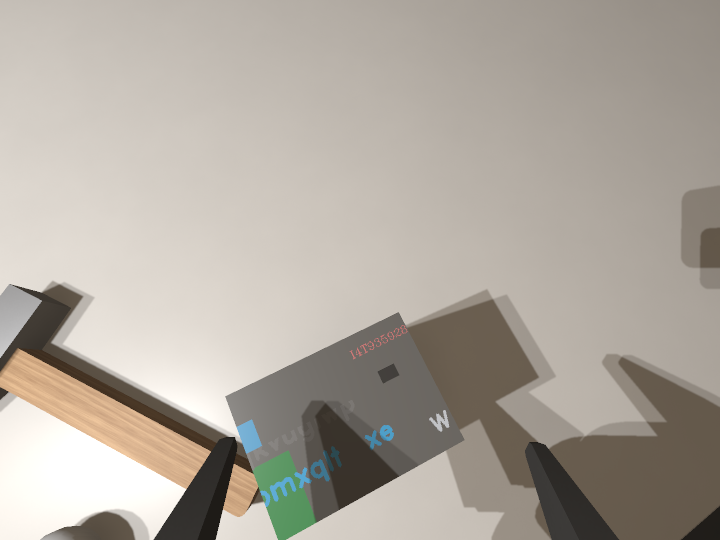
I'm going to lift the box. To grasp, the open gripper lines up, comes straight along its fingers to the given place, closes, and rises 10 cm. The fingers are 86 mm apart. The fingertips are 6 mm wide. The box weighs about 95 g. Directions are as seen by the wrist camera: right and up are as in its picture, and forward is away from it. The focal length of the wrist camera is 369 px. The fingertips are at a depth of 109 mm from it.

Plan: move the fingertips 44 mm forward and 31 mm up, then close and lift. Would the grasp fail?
Yes.

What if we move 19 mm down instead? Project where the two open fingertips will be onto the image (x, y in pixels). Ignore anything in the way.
(236, 508) and (527, 511)

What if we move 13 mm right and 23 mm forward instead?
(295, 411) and (535, 416)

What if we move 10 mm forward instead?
(246, 427) and (513, 431)

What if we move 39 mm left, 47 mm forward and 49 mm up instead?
(181, 272) and (385, 277)

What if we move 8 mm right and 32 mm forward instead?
(285, 402) and (509, 406)

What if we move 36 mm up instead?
(236, 317) and (527, 323)

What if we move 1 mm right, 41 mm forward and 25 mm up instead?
(272, 332) and (484, 337)

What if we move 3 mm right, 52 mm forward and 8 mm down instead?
(284, 405) and (481, 408)
